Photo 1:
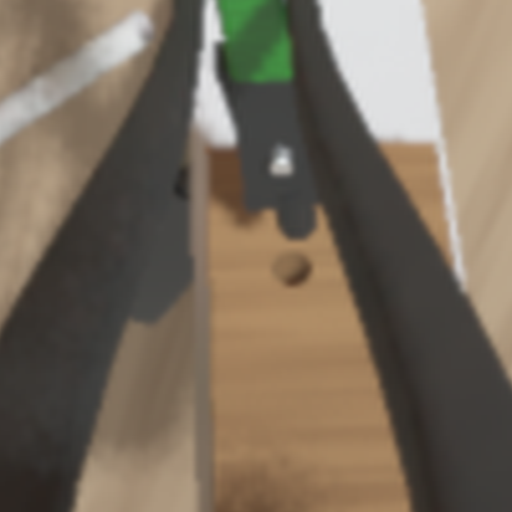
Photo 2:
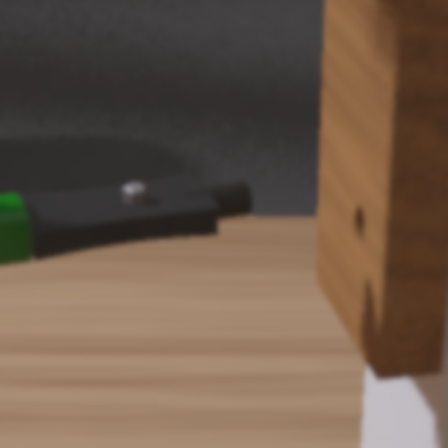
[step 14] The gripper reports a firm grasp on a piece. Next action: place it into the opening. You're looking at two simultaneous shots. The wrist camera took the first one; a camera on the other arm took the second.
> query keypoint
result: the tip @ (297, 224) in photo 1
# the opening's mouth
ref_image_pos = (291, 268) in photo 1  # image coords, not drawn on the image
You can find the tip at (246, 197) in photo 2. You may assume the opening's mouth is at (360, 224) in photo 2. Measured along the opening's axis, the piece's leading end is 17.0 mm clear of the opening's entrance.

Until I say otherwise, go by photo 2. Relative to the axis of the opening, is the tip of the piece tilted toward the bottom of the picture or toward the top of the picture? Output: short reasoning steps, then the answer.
Tip at (246, 197)
30 mm back along its center line: (38, 225)
If it were straight, that would be at (33, 216)
The difference has a component of 10.0 px toward the bottom of the picture
At about 7.56 px/mm, that's 10.0 / 7.56 = 1.3 mm
Its back end leans asin(1.3 / 30) = 2° that way, so its tip points toward the top of the picture
Answer: up
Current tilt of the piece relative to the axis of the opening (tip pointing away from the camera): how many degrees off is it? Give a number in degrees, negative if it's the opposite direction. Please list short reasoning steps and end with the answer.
If it were straight, the piece would be seen about 77° from end-on
It's seen about 70° from end-on
Its back end leans 77 - 70 = 7° nearer to the camera, so its tip points further from the camera
Answer: 7
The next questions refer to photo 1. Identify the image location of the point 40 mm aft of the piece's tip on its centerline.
(254, 6)
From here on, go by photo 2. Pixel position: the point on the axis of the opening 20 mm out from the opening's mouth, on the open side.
(226, 236)
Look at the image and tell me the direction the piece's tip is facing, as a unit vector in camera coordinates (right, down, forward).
[0.91, -0.21, 0.35]
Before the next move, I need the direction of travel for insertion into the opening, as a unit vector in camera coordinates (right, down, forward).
[0.96, -0.14, 0.25]
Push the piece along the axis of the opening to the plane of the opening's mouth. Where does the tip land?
(361, 187)
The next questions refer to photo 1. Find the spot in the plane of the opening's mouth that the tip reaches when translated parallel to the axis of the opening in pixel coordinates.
(297, 305)
